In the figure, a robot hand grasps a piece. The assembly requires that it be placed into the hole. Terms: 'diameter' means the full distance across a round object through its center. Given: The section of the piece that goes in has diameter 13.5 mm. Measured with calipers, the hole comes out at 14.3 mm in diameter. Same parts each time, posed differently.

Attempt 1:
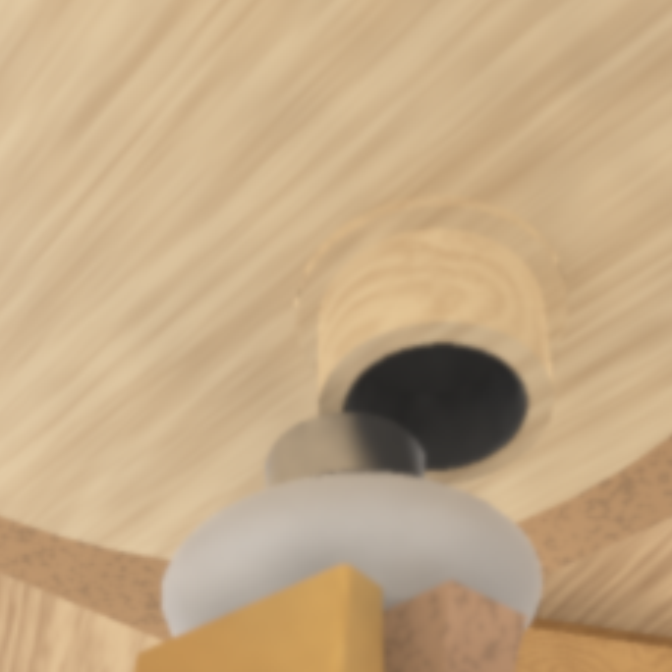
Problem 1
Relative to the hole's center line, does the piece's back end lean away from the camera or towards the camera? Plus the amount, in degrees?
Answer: 5 degrees away
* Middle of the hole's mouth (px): (435, 412)

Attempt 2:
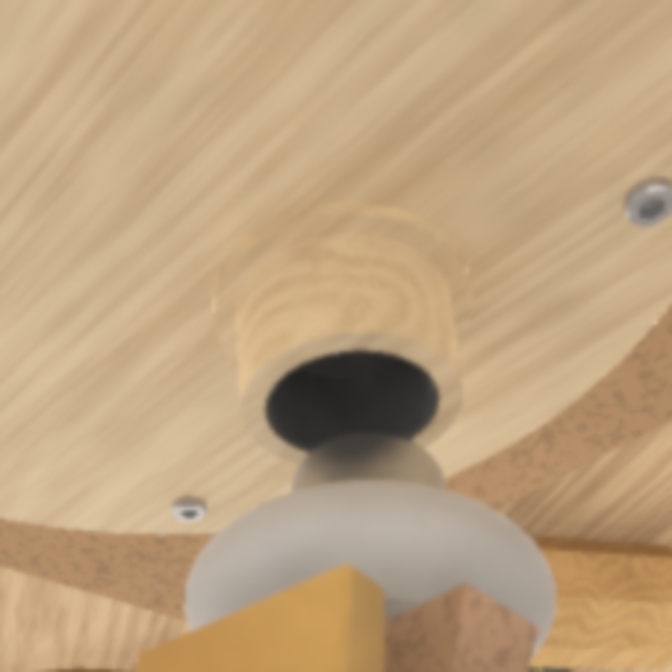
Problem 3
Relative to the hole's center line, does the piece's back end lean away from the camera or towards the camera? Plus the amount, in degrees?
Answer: 7 degrees towards
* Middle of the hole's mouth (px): (352, 408)

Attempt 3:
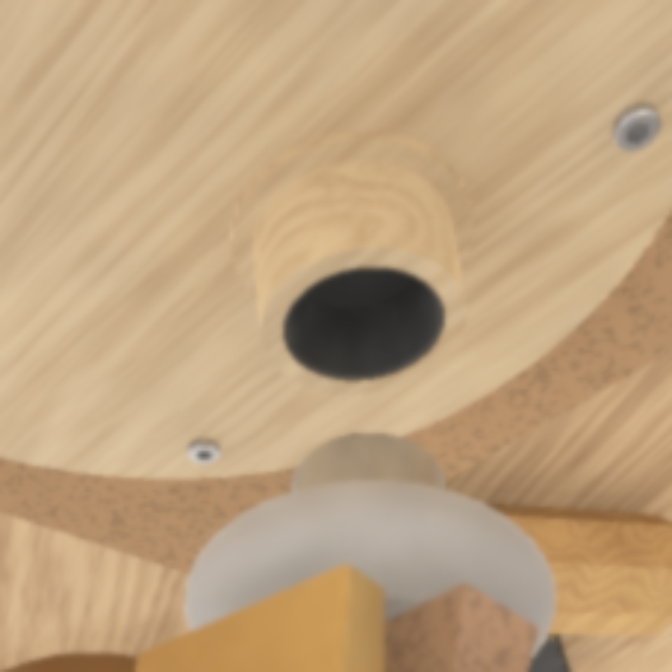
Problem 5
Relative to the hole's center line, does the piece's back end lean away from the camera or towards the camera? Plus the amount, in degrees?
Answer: 6 degrees towards
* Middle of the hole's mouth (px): (364, 328)

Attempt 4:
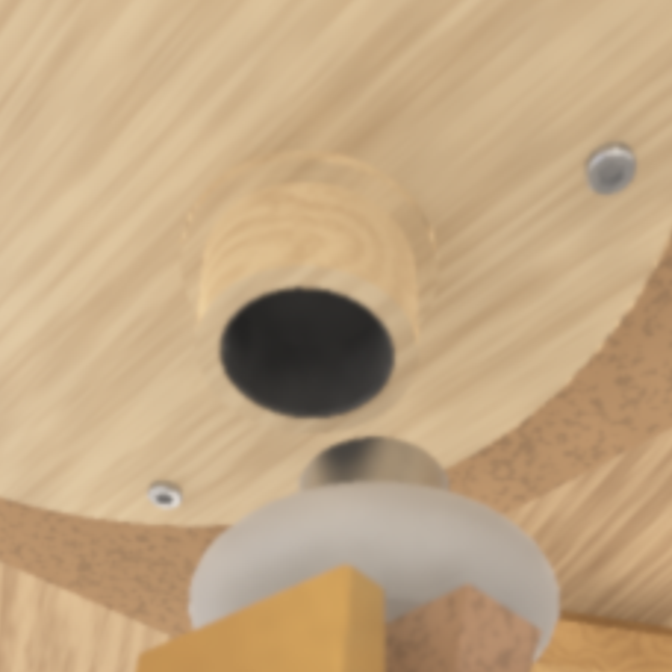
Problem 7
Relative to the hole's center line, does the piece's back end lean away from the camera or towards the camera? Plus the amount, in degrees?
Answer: 1 degree towards
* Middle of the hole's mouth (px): (307, 358)

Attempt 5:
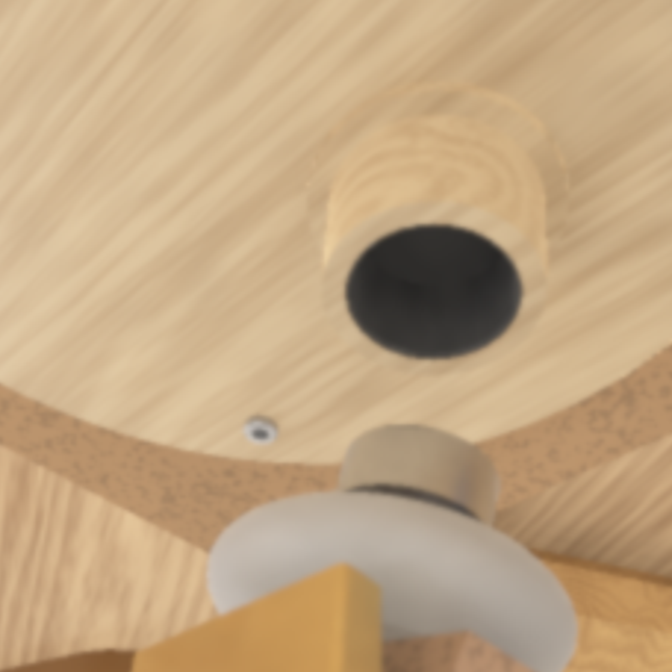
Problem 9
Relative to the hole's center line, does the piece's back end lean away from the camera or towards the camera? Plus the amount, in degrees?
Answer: 6 degrees away
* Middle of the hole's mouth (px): (433, 297)

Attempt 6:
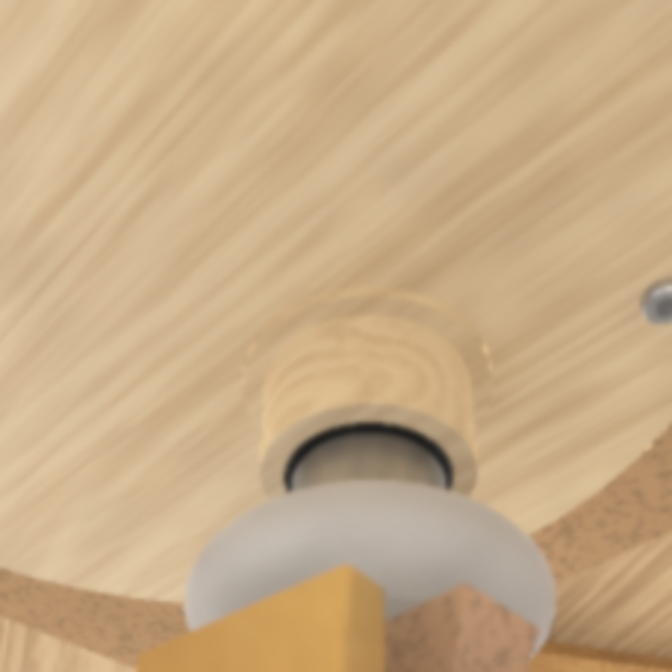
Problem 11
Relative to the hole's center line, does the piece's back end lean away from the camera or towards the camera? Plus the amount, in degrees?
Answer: 0 degrees
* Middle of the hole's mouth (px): (368, 480)

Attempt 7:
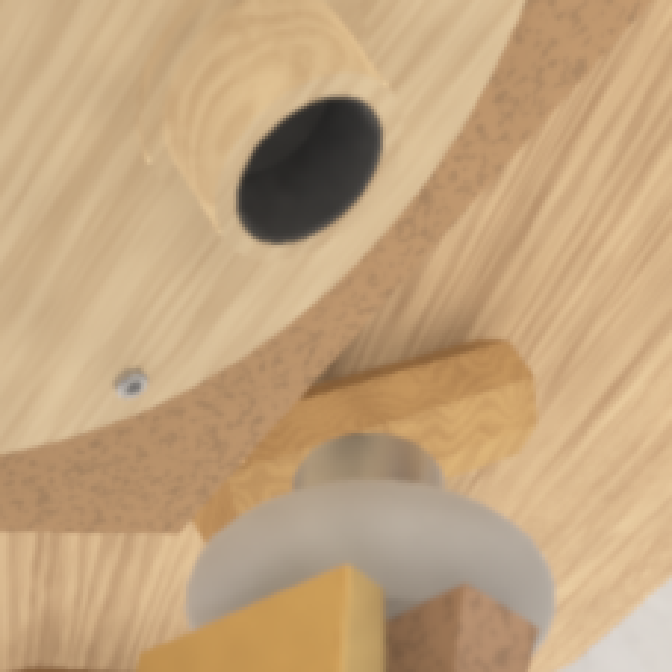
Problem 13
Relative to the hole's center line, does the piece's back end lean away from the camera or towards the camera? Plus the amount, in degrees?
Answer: 22 degrees towards
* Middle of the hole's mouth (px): (310, 174)
